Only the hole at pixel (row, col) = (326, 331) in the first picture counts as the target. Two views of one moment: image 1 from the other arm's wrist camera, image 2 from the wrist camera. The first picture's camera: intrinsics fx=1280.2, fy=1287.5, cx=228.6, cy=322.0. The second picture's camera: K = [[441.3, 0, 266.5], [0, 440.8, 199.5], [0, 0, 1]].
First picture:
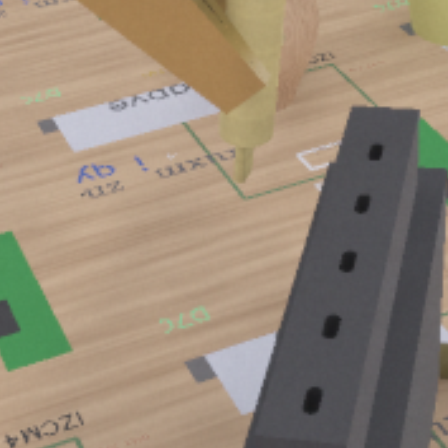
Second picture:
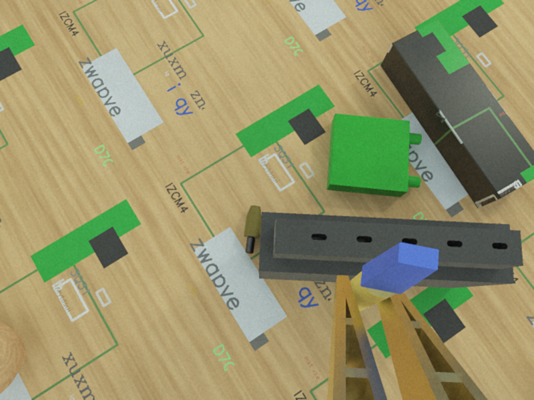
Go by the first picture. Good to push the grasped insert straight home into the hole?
No. Tilt the grasped insert's tail end 7 degrees left and 2 degrees farther from the camera, pivoting on its tip. Twist it 8 degrees counterclockwise, as seen from its tail end. Move the grasped insert 16.5 mm right and 53.1 mm closer to the camera. Then push it straight in.

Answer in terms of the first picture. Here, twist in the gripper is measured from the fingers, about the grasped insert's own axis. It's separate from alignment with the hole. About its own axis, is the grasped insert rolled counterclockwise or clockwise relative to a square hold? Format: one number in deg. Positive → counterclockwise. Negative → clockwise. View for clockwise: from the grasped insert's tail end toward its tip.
-8

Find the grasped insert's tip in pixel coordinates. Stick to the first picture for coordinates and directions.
(242, 175)

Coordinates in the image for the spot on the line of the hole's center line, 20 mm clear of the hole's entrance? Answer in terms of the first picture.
(329, 239)

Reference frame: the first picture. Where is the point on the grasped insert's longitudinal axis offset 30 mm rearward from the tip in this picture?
(251, 54)

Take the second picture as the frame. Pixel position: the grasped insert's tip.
(348, 300)

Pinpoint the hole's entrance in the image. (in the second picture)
(454, 243)

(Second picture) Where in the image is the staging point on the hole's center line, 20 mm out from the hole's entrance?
(475, 237)

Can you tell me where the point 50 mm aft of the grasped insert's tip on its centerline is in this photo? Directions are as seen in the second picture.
(380, 280)

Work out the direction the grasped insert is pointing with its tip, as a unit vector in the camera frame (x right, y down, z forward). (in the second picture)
[-0.04, 0.35, 0.94]

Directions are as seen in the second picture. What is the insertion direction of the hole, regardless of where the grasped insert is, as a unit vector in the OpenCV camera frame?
[-0.02, 0.22, 0.97]

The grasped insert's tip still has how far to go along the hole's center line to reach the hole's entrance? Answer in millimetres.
0.5 mm

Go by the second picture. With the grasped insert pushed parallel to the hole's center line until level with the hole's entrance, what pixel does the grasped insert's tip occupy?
(348, 300)

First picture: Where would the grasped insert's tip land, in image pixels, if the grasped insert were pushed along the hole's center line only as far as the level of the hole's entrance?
(242, 177)
